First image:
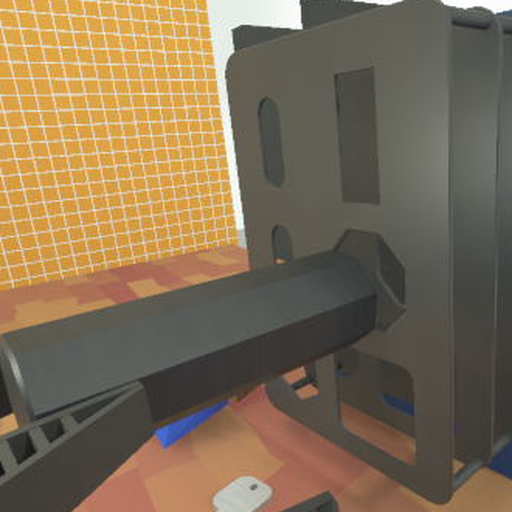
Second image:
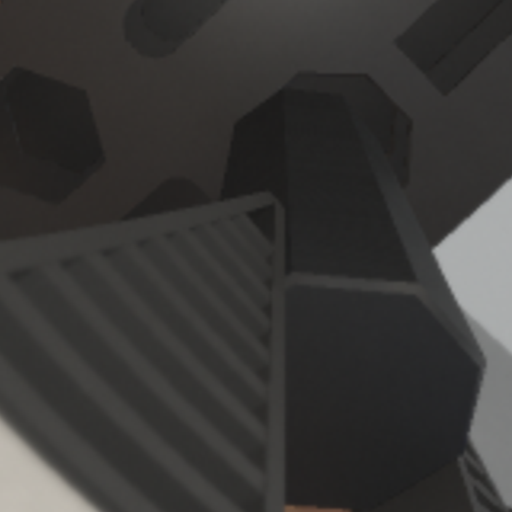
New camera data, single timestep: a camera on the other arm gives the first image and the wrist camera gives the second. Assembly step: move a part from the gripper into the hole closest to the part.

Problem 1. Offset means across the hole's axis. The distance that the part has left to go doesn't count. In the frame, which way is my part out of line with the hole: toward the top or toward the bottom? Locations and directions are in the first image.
bottom

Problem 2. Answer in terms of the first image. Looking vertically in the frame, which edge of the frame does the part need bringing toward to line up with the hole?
The top edge

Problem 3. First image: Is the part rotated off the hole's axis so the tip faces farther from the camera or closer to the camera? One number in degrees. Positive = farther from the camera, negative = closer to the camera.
0

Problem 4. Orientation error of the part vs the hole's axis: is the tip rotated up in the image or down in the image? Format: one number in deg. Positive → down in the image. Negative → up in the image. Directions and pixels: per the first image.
1

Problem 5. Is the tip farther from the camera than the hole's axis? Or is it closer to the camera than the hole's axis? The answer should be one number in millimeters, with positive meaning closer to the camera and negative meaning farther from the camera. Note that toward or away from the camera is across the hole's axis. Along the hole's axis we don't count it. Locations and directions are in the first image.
-6.5

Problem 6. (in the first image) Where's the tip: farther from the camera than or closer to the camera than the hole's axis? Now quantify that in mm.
6.5 mm farther

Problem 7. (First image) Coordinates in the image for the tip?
[345, 296]

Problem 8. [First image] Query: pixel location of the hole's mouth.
[365, 282]

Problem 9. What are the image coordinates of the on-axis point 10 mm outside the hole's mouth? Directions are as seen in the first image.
[346, 288]

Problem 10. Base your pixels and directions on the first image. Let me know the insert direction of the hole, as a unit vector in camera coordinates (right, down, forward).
[0.72, -0.24, 0.65]

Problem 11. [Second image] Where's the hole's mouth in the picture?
[329, 151]

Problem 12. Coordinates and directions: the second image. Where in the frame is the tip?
[302, 159]

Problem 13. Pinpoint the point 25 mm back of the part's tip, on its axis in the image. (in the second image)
[306, 191]

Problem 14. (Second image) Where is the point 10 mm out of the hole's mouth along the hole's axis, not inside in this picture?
[332, 163]

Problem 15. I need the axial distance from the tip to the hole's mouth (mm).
6.4

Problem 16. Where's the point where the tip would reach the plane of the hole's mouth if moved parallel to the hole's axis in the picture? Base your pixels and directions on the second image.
[302, 151]

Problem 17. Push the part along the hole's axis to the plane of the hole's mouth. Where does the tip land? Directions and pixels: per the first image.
[357, 291]
